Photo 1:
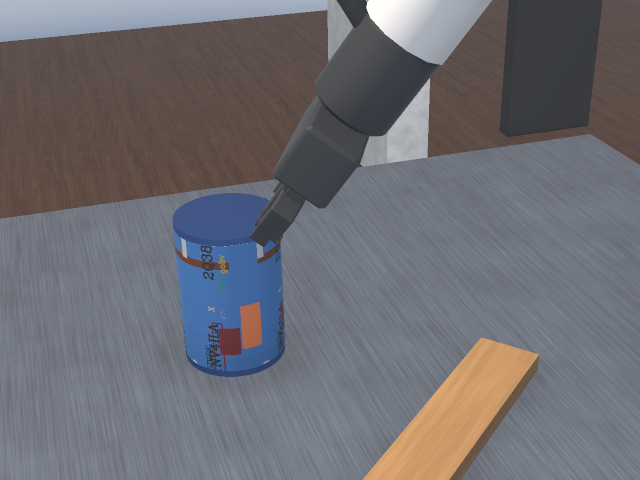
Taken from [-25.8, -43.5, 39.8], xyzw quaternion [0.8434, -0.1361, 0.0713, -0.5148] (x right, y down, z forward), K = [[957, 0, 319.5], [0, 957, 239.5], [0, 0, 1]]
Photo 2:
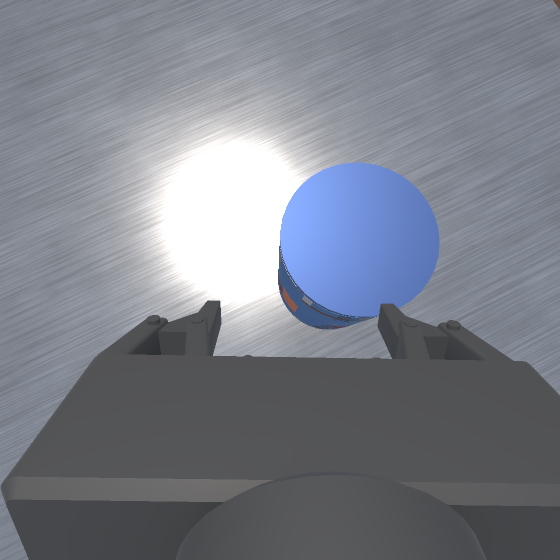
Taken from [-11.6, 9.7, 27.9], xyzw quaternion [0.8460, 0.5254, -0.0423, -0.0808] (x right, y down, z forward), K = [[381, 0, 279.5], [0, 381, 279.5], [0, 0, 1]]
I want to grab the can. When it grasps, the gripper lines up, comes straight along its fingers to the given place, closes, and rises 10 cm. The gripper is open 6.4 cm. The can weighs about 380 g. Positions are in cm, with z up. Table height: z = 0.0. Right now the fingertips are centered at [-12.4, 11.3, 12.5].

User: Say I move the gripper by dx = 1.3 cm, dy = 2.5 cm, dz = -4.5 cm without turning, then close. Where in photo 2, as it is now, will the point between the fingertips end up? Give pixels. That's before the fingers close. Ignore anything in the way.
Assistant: [348, 323]

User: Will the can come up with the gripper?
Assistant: No.

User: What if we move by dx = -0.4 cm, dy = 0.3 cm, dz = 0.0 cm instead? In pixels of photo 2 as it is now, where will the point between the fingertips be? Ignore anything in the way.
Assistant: [301, 301]

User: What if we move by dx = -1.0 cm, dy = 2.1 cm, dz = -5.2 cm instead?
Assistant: [318, 289]

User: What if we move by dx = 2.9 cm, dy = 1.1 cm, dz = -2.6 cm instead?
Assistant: [345, 365]

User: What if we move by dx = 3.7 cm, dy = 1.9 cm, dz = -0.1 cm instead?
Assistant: [385, 377]
